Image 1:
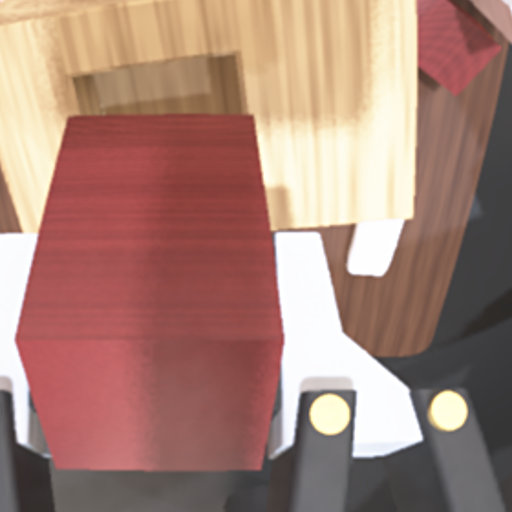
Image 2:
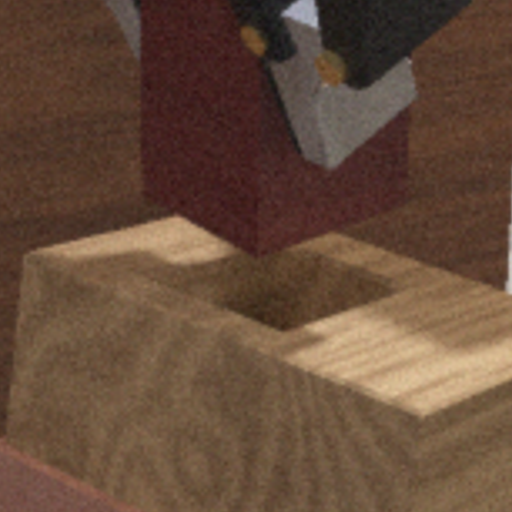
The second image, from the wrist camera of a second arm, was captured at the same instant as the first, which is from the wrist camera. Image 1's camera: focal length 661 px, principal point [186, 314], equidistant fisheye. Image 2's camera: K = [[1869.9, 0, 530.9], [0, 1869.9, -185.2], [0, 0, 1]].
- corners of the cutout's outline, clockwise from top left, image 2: [142, 273], [270, 238], [407, 287], [282, 328]
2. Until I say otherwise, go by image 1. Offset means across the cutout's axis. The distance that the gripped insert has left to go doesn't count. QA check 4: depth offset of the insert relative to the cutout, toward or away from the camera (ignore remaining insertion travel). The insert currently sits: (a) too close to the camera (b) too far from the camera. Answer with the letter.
b
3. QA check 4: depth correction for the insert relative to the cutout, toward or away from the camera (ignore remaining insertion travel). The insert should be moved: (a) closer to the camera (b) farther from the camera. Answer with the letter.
a
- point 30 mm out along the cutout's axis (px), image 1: [150, 232]
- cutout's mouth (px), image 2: [276, 280]
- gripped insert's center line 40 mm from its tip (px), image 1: [154, 392]
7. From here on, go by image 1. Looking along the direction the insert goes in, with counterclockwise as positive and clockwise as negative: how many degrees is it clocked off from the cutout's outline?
-9°
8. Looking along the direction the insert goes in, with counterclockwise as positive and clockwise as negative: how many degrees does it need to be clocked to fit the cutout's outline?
9°
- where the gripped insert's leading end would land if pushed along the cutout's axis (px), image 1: [167, 152]
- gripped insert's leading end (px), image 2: [274, 200]
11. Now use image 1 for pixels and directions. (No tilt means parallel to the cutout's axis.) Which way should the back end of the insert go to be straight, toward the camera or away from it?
Toward the camera, by 8°.
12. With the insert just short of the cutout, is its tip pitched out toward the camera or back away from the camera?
Out toward the camera
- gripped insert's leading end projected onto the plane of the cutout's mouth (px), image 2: [265, 283]
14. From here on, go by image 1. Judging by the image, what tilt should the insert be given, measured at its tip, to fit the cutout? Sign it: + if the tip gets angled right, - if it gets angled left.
3°
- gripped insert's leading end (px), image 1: [162, 187]
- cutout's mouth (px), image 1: [165, 140]
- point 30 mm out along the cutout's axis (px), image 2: [297, 85]
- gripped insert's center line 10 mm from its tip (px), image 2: [275, 137]
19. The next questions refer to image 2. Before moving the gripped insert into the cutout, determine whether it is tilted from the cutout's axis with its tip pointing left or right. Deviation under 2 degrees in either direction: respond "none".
right
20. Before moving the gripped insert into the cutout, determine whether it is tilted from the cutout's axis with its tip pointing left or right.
right
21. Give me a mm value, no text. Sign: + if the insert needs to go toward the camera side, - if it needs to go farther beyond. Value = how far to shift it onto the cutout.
-1.9
